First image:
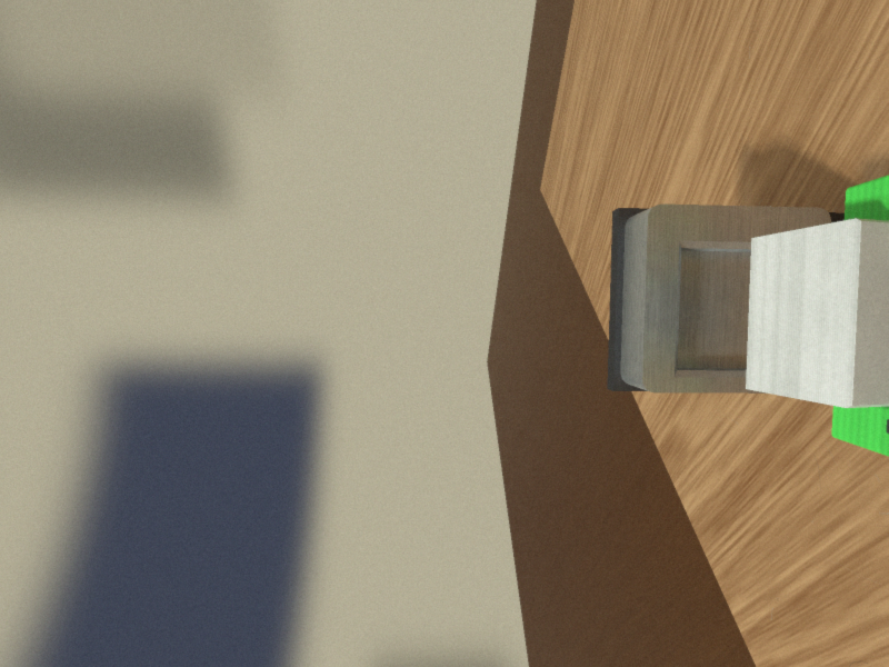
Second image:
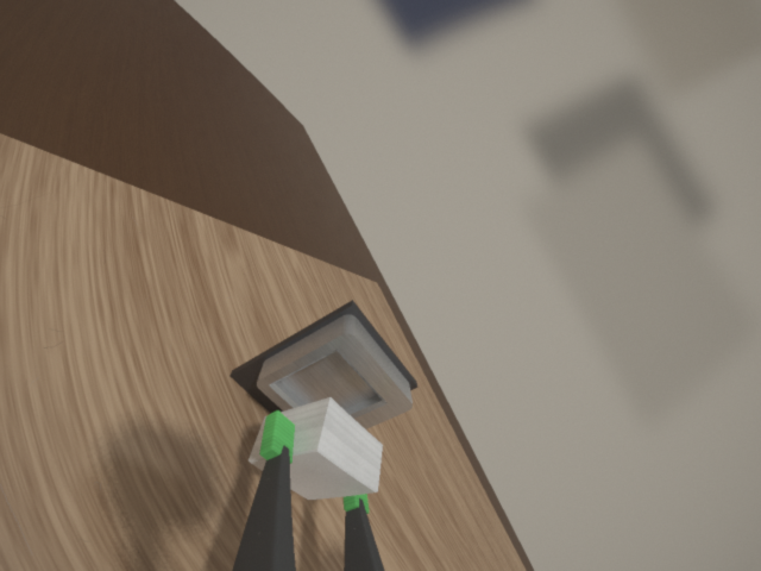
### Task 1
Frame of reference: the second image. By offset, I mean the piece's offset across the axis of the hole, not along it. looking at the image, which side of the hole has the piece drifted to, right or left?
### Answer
left

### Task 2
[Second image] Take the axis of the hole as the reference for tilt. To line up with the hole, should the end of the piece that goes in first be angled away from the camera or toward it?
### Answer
away

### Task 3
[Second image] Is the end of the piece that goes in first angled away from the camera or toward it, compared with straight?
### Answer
toward

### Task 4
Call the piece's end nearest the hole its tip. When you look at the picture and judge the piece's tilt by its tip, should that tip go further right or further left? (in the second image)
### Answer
The tip should go further left.

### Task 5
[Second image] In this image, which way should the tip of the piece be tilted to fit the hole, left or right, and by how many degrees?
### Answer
Left, 7 degrees

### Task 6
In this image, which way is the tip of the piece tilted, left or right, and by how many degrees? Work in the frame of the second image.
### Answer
Right, 7 degrees

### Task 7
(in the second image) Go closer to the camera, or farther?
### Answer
Farther.
